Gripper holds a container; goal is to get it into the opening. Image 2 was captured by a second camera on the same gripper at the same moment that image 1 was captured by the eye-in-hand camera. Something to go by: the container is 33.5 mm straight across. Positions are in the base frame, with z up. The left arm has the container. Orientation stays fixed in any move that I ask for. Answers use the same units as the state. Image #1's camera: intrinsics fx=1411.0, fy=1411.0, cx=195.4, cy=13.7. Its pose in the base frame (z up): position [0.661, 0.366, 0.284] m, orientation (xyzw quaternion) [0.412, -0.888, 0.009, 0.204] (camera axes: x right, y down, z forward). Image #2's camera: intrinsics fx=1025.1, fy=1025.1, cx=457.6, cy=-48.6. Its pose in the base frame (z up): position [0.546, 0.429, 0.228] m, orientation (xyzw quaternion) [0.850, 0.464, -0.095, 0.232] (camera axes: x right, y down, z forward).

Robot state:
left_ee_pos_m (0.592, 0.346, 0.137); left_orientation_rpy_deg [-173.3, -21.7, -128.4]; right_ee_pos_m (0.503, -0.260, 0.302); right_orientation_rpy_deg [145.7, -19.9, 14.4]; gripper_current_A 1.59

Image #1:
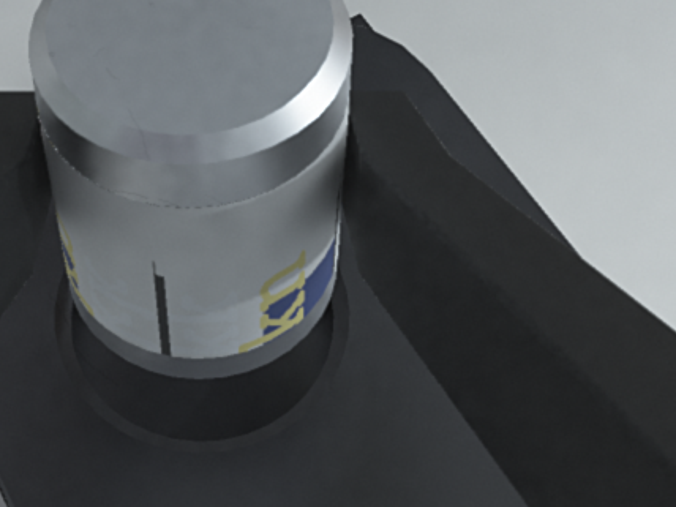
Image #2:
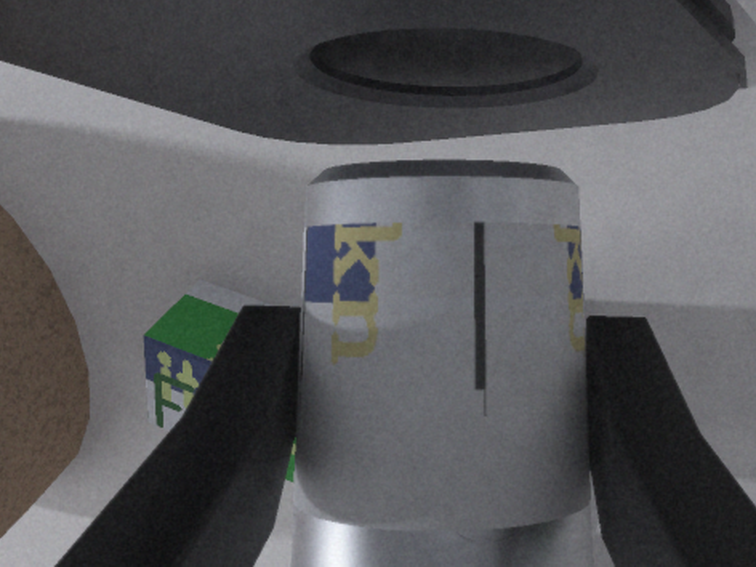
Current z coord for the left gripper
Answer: 0.137
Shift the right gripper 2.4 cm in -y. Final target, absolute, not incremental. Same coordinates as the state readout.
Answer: (0.503, -0.284, 0.302)
